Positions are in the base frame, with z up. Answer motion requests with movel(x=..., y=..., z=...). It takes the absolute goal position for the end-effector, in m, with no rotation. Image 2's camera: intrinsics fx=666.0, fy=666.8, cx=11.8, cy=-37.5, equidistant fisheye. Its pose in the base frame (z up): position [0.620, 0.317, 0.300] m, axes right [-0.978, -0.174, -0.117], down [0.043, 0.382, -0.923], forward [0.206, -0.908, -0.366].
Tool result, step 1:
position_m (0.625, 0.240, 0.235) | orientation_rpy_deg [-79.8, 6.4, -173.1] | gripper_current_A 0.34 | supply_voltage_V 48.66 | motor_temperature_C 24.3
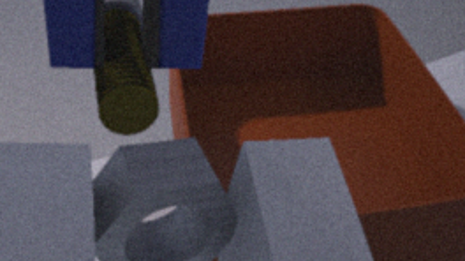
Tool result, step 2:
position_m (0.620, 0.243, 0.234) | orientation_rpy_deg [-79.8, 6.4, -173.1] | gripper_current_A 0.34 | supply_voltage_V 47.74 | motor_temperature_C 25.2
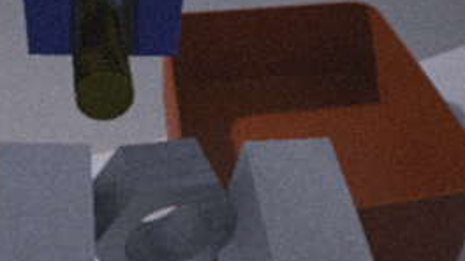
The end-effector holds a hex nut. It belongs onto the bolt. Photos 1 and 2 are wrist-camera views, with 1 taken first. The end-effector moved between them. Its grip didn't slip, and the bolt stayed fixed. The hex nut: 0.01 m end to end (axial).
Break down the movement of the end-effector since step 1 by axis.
(-0.005, 0.003, -0.001)

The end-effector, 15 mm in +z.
movel(x=0.620, y=0.243, z=0.249)
